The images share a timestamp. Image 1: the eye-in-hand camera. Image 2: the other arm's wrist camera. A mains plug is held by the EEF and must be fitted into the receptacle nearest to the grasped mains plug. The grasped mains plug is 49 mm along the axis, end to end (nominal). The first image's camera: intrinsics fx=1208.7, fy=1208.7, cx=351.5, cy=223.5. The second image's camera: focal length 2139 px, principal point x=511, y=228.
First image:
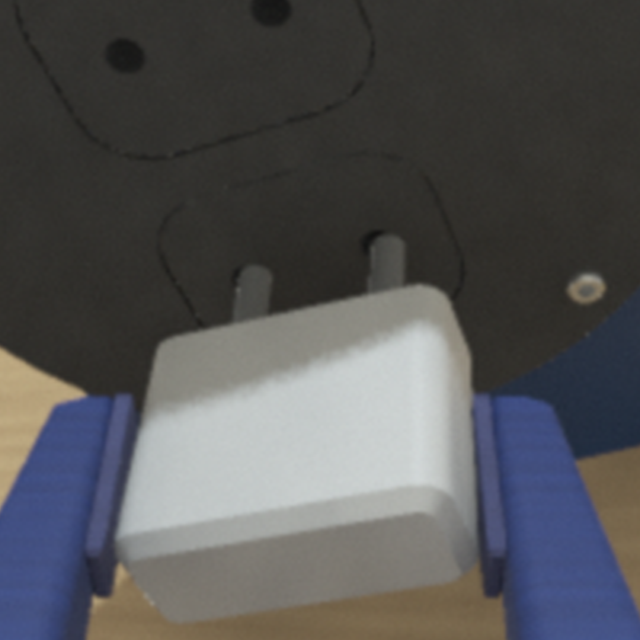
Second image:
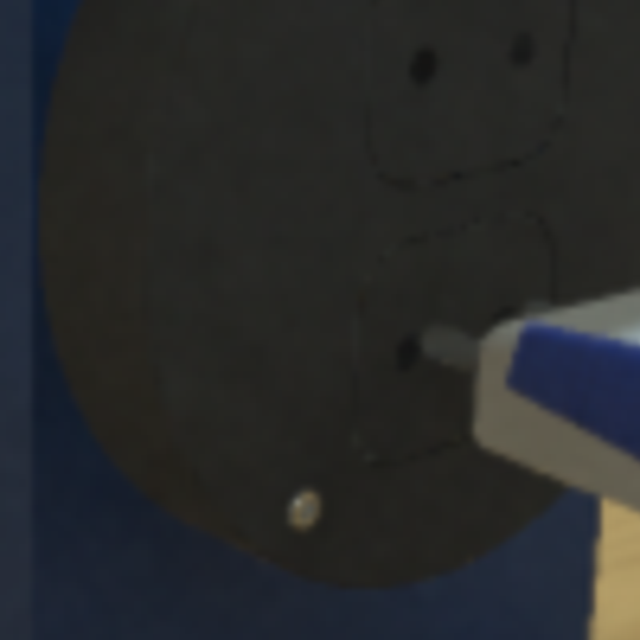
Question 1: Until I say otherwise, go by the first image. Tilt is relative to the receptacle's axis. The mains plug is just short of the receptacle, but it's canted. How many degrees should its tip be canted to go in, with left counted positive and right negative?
+2°
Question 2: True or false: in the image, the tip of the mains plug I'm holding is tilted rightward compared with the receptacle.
True
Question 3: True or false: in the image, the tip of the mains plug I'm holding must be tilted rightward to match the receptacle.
False
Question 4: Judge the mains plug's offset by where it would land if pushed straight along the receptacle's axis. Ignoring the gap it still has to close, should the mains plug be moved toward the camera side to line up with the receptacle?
No
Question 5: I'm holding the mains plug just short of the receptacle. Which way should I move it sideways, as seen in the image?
Left.
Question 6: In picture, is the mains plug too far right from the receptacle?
Yes
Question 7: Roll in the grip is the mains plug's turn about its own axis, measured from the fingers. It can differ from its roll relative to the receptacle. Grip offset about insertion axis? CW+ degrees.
-19°
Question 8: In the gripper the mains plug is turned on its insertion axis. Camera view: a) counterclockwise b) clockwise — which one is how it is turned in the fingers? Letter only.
a
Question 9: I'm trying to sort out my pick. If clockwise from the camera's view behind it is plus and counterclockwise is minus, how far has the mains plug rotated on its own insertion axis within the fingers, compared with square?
-19°
